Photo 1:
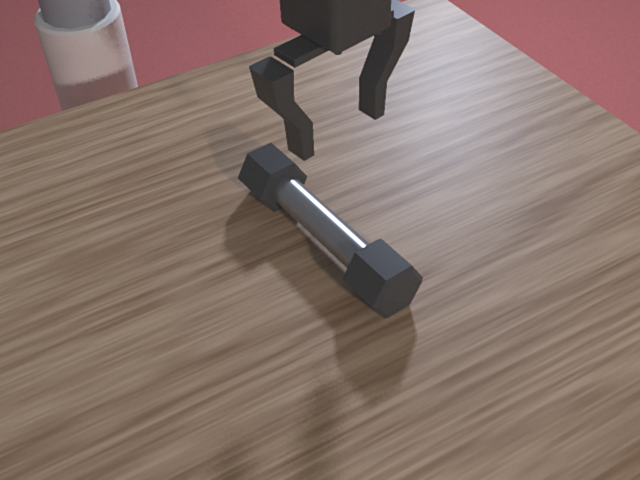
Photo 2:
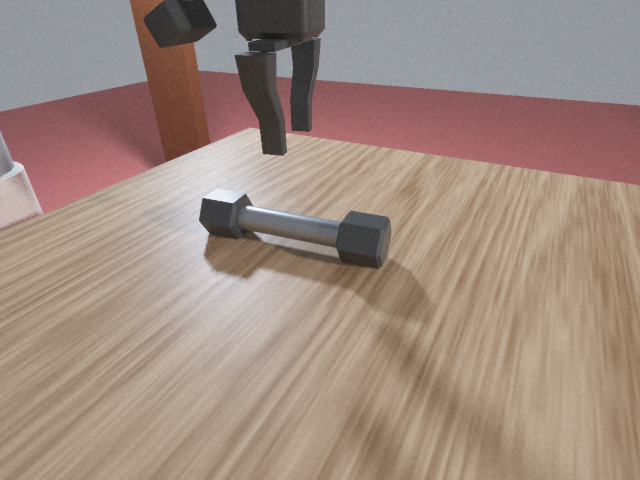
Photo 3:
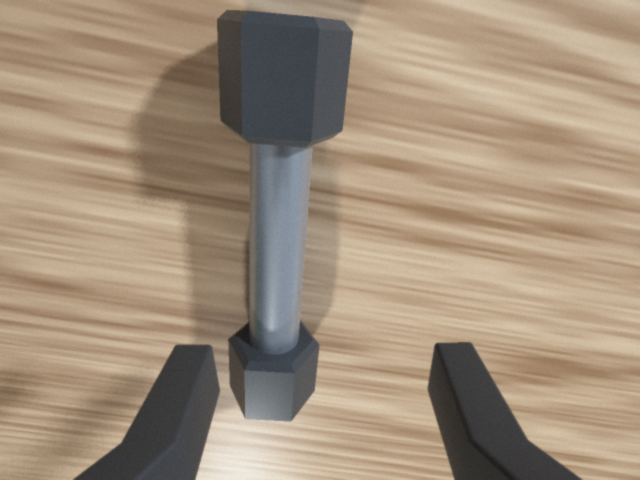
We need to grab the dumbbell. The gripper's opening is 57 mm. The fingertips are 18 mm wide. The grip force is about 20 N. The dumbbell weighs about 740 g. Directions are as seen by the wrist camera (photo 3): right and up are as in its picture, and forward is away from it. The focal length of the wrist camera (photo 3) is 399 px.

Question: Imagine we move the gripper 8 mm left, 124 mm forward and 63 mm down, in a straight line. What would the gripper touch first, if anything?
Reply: The dumbbell

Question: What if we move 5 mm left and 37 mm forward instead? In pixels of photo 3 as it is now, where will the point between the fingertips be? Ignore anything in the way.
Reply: (307, 335)

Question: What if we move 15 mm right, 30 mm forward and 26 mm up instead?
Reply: (365, 263)

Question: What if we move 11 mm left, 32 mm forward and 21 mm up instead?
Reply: (289, 279)

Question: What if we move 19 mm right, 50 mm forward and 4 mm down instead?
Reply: (369, 338)

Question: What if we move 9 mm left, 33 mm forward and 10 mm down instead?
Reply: (295, 367)

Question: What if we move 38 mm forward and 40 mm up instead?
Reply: (322, 223)
